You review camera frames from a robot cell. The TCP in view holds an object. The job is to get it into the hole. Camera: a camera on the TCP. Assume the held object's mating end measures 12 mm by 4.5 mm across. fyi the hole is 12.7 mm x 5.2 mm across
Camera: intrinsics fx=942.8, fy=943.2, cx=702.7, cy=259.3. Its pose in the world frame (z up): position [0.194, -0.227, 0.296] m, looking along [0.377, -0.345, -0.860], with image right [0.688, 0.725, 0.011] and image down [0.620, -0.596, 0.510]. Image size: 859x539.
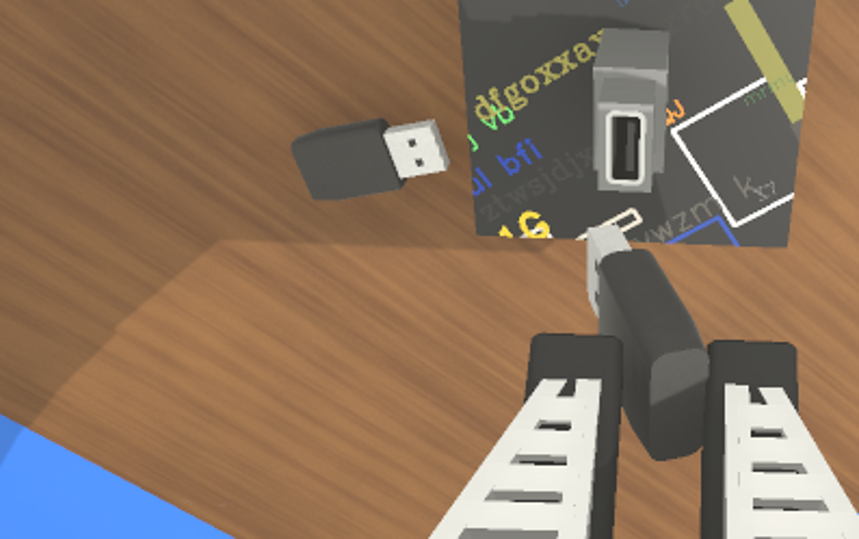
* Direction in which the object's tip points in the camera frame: [-0.34, -0.49, 0.80]
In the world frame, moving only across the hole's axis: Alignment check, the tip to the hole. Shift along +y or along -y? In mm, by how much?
+y, 0.2 mm
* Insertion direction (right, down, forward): [-0.01, -0.51, 0.86]
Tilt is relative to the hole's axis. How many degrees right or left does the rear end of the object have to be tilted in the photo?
19° left.
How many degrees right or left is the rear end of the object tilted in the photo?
19° right.
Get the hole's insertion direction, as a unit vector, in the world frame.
[0.00, 0.00, -1.00]
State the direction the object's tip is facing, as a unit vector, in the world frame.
[-0.23, -0.23, -0.94]
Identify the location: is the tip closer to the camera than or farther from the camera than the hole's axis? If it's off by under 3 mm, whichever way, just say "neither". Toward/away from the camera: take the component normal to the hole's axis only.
neither
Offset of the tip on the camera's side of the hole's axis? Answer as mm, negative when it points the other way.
0.4
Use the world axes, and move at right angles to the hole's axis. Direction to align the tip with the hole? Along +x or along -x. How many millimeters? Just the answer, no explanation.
+x, 1.0 mm
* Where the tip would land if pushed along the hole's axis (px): (620, 145)
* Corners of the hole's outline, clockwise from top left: (611, 115), (640, 116), (639, 180), (610, 179)
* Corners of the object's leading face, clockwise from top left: (586, 227), (617, 223), (617, 294), (587, 298)
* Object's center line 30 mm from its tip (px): (666, 383)
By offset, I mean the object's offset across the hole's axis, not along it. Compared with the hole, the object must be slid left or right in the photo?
Right
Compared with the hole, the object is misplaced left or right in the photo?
Left
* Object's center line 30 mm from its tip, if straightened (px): (581, 391)
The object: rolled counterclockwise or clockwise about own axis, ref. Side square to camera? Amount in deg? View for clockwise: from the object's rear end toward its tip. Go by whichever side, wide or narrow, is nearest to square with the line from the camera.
Clockwise, 23°
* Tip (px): (602, 261)
